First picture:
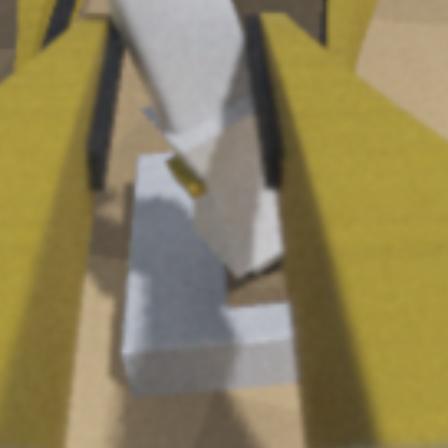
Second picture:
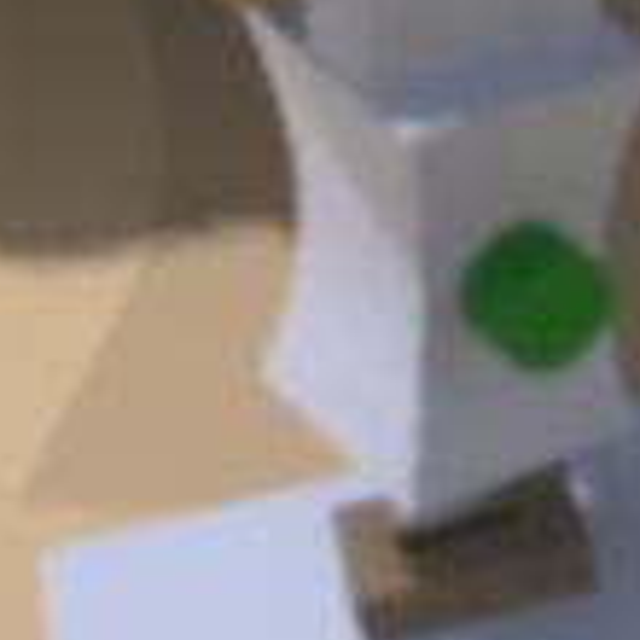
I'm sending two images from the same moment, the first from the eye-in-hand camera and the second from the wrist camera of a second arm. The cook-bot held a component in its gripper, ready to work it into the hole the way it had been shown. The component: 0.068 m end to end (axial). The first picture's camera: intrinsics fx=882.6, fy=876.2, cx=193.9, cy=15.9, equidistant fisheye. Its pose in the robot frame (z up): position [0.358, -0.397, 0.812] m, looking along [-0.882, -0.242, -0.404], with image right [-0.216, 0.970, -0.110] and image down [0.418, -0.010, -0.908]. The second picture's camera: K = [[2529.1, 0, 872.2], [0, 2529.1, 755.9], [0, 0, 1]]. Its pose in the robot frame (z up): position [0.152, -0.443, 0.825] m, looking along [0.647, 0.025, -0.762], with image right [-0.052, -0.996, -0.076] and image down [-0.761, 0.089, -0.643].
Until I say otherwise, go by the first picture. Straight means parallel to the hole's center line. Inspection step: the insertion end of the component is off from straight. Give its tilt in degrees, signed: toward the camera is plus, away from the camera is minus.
-2°

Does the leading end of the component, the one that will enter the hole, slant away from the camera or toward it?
away

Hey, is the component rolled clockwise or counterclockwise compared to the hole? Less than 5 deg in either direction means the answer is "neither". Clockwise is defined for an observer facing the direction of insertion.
counterclockwise

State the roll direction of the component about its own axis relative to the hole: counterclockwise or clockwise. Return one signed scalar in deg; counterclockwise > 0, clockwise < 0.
25

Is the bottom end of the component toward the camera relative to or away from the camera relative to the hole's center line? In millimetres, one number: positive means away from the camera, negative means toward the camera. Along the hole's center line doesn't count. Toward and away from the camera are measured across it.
0

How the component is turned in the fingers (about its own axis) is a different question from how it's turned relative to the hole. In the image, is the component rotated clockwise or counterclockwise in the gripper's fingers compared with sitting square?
counterclockwise

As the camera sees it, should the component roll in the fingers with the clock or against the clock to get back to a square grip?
with the clock

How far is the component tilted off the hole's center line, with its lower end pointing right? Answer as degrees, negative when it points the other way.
12

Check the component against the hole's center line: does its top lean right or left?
left

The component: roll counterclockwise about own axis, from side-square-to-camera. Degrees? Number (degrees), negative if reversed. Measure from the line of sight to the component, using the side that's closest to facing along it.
16

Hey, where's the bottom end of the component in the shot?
(271, 261)

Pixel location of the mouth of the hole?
(270, 268)

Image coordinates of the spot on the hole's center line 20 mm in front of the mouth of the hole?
(261, 160)

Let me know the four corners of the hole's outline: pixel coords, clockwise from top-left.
(246, 267), (294, 262), (295, 269), (246, 274)

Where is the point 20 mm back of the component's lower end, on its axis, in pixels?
(231, 160)

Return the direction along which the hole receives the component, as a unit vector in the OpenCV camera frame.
[0.11, 0.91, 0.40]

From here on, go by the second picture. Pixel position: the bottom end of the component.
(448, 504)

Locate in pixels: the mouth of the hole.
(457, 525)

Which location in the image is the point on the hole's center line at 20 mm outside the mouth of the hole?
(379, 248)

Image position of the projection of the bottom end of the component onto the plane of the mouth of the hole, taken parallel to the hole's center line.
(454, 524)

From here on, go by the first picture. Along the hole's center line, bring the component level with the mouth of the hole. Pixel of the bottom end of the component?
(272, 269)
